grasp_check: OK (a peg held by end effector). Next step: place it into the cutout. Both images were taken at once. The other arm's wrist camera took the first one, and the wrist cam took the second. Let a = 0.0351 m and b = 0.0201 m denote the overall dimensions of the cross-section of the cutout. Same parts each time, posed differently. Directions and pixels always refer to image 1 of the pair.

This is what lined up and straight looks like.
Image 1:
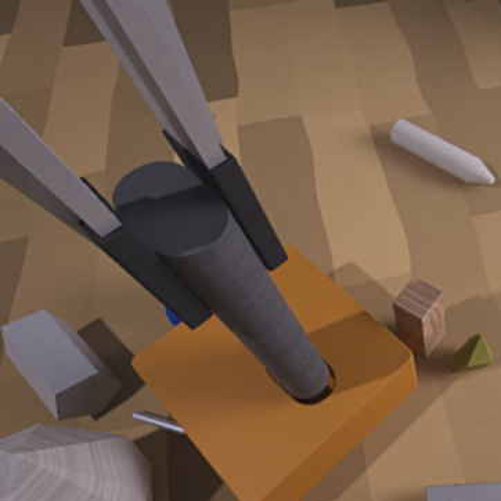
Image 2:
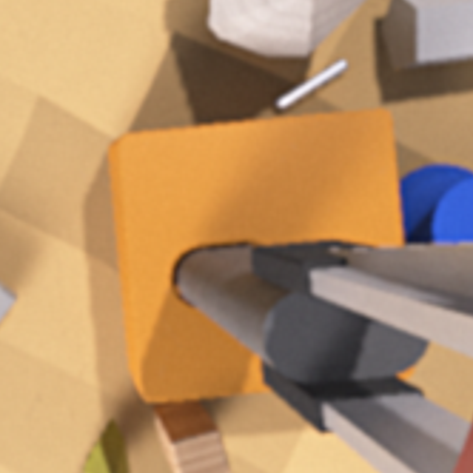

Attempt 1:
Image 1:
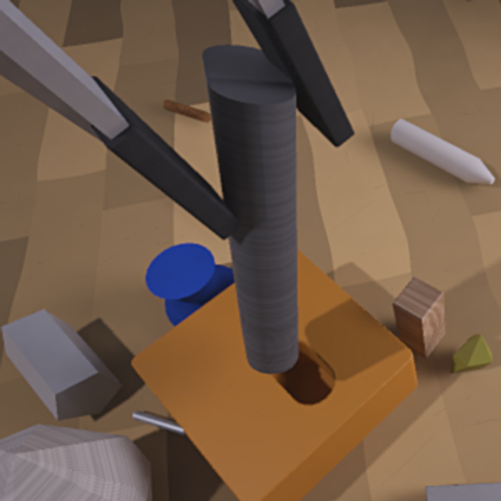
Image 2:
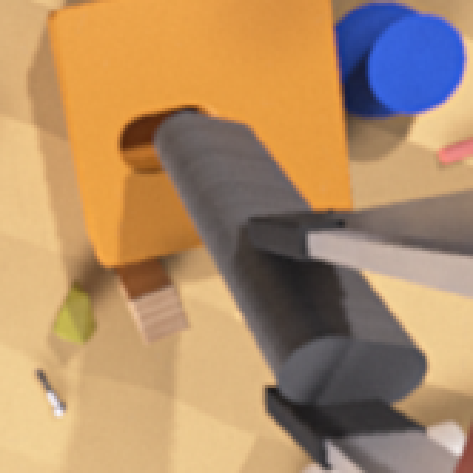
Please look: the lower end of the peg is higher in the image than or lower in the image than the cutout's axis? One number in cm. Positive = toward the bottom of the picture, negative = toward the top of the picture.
-0.33

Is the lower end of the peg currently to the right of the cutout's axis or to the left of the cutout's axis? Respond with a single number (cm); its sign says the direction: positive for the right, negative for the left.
-0.52

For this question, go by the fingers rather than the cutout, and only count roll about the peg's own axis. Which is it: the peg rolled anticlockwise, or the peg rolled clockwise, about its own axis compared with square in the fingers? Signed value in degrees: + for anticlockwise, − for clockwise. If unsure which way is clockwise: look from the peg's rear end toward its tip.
-17.4

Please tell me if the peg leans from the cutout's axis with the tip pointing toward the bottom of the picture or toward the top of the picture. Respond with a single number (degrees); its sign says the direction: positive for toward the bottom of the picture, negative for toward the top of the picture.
15.6
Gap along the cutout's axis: 2.50 cm
